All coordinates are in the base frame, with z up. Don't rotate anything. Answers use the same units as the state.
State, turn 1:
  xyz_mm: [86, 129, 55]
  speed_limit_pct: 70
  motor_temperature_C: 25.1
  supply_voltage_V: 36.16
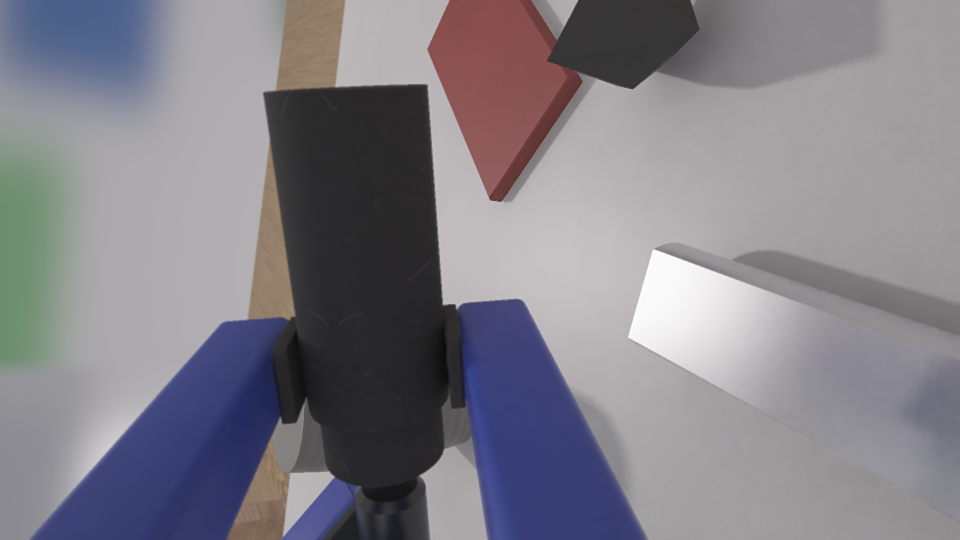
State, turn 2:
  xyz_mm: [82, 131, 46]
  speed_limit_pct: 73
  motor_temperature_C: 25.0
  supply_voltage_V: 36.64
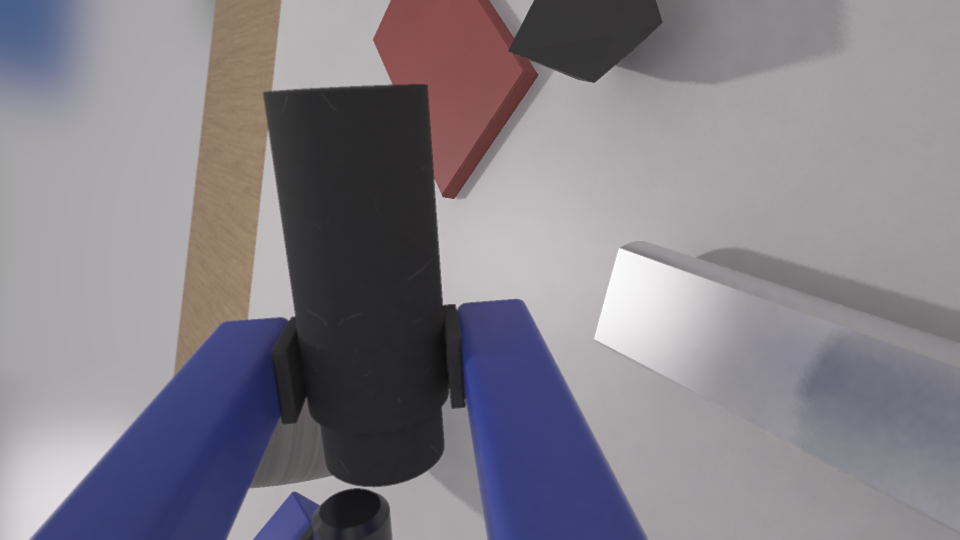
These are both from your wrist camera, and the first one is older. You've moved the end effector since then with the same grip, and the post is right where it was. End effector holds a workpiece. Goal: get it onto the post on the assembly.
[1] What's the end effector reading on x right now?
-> 82 mm
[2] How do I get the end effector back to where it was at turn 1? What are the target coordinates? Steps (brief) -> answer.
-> Now at [82, 131, 46]
Move by [4, -2, 9]
x: 82 + 4 = 86
y: 131 - 2 = 129
z: 46 + 9 = 55
Answer: [86, 129, 55]
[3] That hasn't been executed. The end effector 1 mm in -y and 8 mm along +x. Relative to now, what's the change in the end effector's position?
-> [8, -1, 0]
